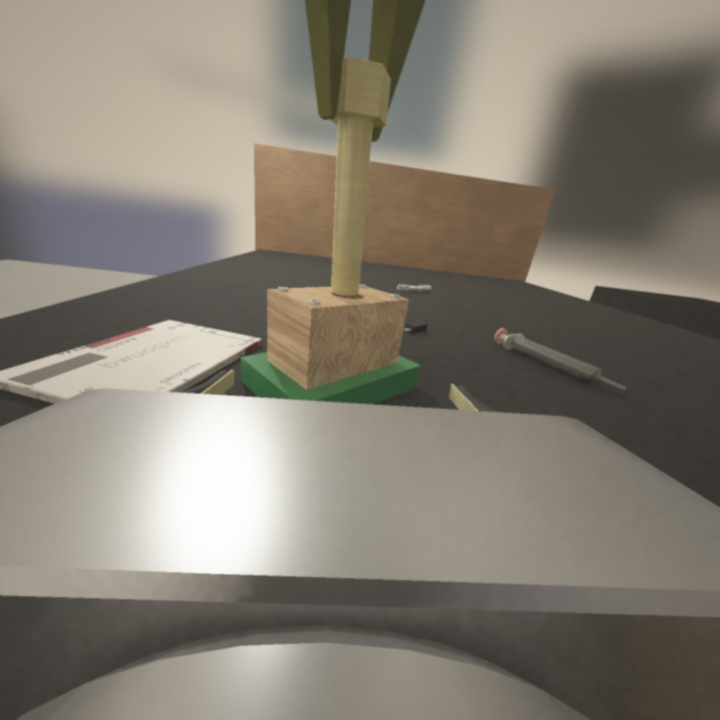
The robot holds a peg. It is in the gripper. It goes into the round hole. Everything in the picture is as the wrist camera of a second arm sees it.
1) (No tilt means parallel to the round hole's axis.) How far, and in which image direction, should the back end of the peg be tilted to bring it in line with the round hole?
2.1° to the right
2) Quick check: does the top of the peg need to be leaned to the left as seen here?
No.
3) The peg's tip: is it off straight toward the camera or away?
Away, by 3.9°.
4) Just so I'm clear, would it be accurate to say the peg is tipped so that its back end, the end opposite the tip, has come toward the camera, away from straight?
Yes
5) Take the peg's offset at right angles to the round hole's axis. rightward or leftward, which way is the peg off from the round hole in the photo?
leftward
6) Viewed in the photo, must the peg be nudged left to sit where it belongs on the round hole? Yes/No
No
